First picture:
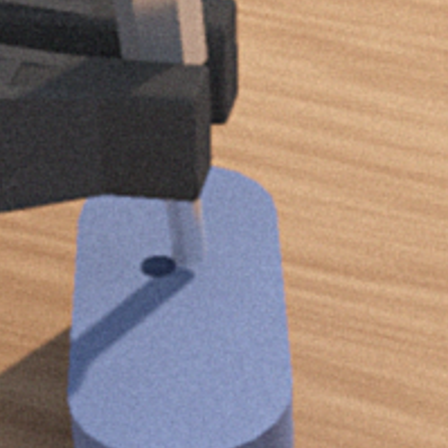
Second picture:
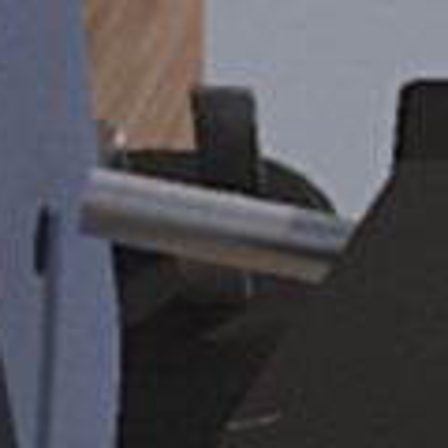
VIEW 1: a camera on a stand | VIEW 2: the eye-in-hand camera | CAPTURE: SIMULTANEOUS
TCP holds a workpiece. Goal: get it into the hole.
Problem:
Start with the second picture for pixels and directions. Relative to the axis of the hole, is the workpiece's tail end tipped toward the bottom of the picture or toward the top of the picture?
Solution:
down

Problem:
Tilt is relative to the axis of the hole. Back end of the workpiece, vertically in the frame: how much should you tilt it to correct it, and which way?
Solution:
8°, up

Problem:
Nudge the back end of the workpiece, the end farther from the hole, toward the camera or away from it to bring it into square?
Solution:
Toward the camera

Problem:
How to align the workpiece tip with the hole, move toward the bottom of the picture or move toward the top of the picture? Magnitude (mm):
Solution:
2.8 mm down

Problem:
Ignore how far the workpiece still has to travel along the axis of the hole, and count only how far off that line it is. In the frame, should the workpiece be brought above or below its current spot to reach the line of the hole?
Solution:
Below

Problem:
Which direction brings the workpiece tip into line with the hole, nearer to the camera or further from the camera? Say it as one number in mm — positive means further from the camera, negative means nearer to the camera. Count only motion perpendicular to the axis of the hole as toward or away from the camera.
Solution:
-2.9

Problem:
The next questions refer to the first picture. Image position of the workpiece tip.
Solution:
[189, 253]

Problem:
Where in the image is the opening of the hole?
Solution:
[158, 266]

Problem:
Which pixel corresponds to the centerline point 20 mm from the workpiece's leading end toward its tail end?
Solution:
[174, 136]

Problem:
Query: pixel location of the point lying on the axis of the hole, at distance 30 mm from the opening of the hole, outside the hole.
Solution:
[142, 61]

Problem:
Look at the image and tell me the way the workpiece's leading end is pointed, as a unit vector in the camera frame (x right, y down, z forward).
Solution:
[0.03, 0.68, 0.73]

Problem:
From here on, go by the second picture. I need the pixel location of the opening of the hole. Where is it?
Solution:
[42, 242]

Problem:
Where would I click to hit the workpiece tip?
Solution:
[86, 201]

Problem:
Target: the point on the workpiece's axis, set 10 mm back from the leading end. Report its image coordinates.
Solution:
[239, 231]

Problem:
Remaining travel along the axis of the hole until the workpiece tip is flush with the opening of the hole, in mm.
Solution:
2.0 mm

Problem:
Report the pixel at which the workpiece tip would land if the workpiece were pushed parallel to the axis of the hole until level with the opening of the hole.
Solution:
[55, 199]

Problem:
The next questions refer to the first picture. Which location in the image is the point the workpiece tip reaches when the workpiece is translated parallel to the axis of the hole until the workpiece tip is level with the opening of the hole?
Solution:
[190, 265]

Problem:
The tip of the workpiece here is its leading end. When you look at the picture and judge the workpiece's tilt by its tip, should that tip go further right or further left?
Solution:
The tip should go further left.

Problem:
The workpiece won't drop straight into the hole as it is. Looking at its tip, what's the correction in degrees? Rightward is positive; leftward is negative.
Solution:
-2°
